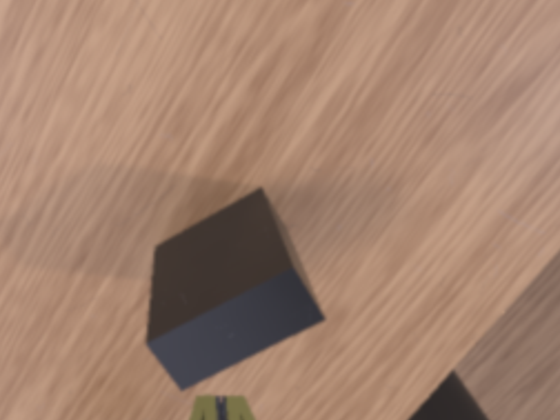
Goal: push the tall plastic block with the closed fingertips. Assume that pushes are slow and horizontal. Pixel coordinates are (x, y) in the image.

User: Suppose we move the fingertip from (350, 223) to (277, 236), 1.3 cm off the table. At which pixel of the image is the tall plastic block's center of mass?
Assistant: (226, 277)

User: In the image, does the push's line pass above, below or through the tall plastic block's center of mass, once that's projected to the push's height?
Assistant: Through it

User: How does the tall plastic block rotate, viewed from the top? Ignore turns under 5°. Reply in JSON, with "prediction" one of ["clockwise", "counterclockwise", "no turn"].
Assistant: {"prediction": "no turn"}
